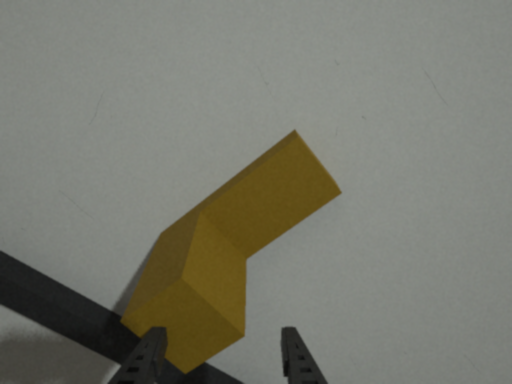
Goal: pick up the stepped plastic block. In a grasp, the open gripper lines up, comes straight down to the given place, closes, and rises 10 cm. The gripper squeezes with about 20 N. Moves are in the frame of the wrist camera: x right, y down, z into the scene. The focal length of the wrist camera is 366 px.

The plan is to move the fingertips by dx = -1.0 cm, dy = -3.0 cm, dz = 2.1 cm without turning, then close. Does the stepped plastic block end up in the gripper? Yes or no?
No

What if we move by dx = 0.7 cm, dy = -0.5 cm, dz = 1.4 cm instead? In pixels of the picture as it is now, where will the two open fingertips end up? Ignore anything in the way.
[191, 310] and [294, 310]
